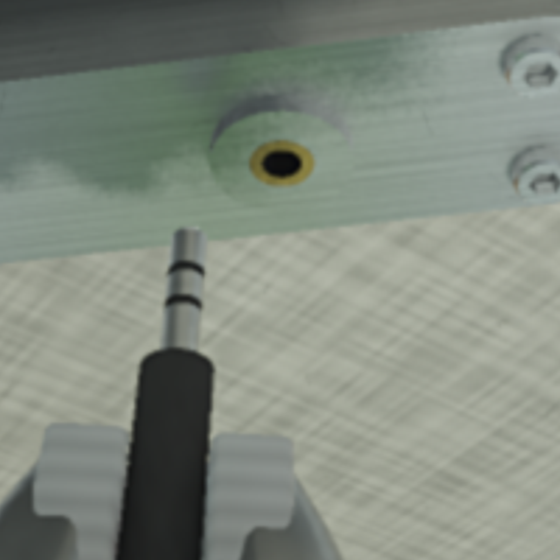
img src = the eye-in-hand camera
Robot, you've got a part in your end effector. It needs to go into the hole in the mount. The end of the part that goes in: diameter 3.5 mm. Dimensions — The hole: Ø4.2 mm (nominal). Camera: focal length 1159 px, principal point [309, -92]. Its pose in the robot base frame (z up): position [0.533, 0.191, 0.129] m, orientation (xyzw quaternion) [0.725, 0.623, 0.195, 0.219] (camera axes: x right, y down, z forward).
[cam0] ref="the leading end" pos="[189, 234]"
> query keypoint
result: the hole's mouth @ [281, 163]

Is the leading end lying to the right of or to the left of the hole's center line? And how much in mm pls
8.7 mm left
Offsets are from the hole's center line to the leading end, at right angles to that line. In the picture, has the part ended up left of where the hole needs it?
Yes
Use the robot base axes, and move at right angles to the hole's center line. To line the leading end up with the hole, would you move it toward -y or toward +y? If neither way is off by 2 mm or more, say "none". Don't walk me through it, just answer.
+y
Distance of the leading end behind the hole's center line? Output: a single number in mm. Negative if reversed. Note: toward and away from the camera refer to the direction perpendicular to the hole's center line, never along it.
1.8
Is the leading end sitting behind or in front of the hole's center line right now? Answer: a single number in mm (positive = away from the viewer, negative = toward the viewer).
1.8
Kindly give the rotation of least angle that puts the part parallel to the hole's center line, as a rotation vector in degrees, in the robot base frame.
[-1, -3, 0]
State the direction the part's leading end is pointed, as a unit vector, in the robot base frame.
[-0.06, 0.02, -1.00]
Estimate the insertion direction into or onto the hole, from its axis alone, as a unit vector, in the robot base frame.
[0.00, 0.00, -1.00]
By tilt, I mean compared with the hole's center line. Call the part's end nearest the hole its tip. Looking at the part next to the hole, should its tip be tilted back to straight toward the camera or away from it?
Its tip should be tilted back away from the camera.
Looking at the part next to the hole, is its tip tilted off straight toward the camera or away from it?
Its tip is tilted off toward the camera.
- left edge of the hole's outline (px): [261, 162]
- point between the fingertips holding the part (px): [166, 480]
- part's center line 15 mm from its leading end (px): [176, 379]
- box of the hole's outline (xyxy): [261, 148, 302, 178]
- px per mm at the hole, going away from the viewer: 7.0
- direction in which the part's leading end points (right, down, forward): [0.00, -0.61, 0.79]
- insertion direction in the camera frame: [-0.01, -0.56, 0.83]
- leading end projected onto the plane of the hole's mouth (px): [195, 172]
